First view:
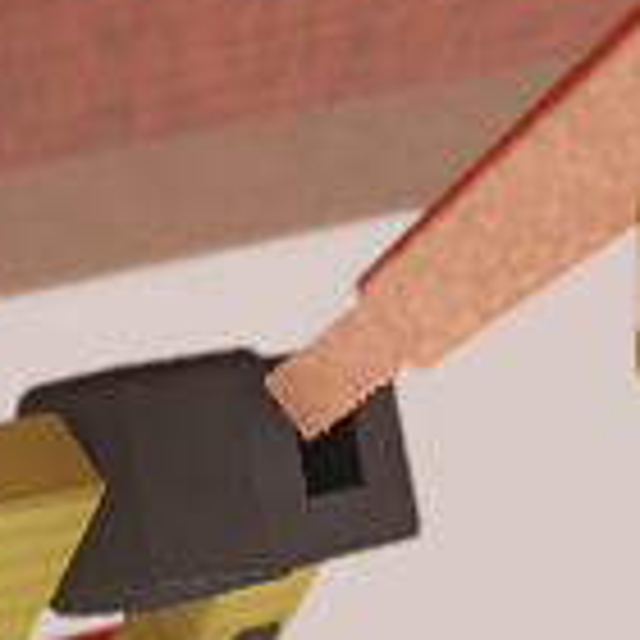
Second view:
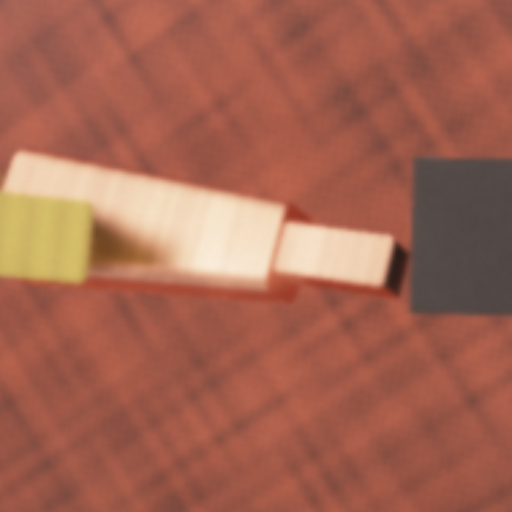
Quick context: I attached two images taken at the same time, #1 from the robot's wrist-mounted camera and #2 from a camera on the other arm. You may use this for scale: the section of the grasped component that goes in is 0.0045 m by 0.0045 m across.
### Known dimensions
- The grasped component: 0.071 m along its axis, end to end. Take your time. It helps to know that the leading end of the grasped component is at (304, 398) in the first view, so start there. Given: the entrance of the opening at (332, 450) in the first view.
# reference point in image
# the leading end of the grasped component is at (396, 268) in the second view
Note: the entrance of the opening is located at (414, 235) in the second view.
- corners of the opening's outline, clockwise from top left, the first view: (295, 416), (353, 406), (367, 483), (310, 496)
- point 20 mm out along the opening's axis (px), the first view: (566, 409)
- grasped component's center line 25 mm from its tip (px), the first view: (577, 175)
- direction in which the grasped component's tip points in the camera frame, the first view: [-0.60, 0.61, 0.52]
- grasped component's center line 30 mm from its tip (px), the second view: (123, 230)
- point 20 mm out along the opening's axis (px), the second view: (187, 230)
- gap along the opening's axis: 1.7 mm
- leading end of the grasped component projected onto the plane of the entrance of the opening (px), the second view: (415, 269)
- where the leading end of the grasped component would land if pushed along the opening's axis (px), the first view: (286, 401)

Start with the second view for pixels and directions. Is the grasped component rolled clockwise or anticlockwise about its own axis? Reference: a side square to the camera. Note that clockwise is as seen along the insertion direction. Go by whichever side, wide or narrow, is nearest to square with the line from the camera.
anticlockwise

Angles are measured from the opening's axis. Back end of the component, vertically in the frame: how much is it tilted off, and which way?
6°, up

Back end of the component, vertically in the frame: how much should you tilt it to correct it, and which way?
6°, down

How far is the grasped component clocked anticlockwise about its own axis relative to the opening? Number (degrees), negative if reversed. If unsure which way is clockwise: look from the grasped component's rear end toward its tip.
17

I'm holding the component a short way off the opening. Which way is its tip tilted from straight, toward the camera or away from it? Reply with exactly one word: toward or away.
toward

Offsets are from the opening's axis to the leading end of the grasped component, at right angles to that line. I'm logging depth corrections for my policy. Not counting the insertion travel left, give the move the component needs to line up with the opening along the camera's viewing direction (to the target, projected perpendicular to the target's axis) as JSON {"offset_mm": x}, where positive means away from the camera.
{"offset_mm": -3.5}

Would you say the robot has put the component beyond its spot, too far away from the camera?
Yes
